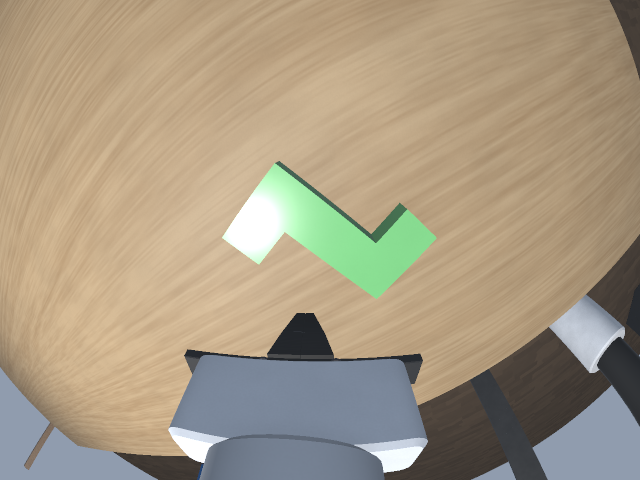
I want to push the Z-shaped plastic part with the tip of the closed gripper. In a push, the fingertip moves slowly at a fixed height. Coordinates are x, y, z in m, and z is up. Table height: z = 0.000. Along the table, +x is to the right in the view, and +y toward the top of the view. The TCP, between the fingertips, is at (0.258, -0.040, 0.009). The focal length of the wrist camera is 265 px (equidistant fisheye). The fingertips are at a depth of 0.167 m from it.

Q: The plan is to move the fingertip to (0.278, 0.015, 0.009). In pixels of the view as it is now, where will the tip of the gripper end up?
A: (339, 236)

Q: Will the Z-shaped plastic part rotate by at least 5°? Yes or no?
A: Yes
